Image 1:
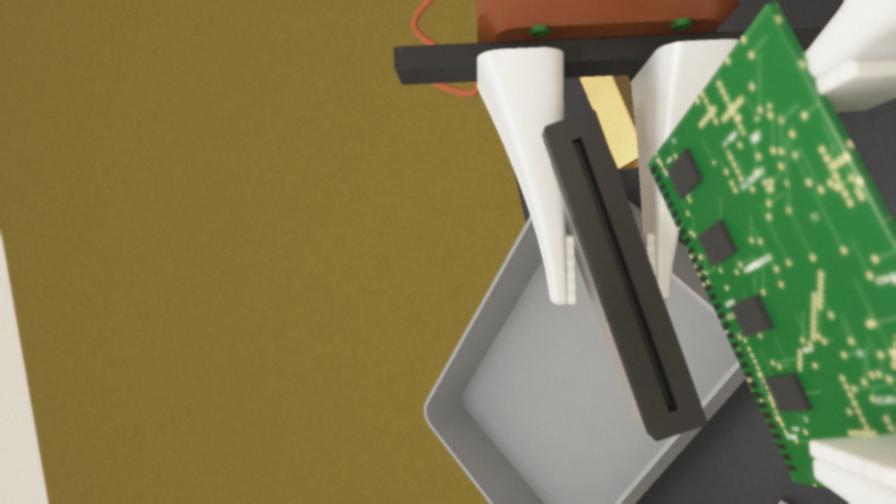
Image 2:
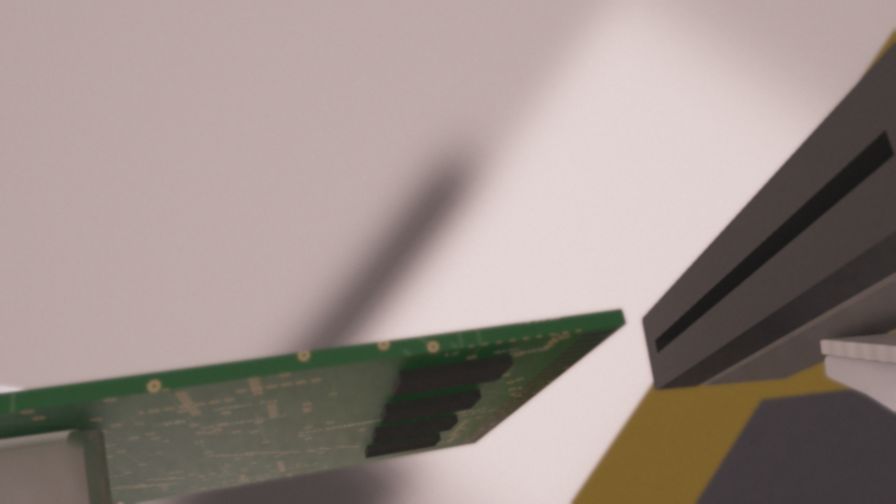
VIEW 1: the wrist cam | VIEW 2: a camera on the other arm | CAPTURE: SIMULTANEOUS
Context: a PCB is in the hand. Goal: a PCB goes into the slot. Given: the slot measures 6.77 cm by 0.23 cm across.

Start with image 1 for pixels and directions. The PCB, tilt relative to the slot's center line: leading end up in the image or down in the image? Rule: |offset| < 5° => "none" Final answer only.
down
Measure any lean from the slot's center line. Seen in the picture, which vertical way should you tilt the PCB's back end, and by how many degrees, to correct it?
Down, 11°
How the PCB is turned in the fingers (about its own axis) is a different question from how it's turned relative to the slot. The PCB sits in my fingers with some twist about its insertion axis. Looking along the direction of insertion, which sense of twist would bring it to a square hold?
Clockwise
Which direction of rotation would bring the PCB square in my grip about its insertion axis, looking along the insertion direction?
Clockwise
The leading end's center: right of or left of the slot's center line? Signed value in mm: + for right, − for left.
13.4
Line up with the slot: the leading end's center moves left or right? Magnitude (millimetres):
left, 13.4 mm
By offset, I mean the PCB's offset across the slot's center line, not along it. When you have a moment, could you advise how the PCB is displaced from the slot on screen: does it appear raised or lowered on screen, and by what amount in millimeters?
Lowered, 8.2 mm
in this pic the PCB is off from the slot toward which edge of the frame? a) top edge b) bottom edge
b
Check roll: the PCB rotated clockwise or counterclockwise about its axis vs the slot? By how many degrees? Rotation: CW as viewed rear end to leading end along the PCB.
counterclockwise, 1°
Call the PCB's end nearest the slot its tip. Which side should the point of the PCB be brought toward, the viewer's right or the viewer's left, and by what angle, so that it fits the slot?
The viewer's right, 2°
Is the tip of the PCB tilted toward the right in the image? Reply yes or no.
no
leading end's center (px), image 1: (720, 313)
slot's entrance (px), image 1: (624, 273)
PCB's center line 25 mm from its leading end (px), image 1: (775, 290)
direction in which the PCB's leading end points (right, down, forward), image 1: [0.01, 0.23, 0.97]
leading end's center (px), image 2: (526, 397)
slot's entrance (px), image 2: (731, 281)
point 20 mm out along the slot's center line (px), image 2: (571, 294)
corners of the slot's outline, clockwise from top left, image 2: (655, 339), (881, 133), (890, 158), (658, 353)
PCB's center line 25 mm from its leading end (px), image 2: (340, 427)
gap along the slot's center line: 25.6 mm
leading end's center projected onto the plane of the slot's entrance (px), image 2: (714, 380)
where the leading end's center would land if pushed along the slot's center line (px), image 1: (683, 308)
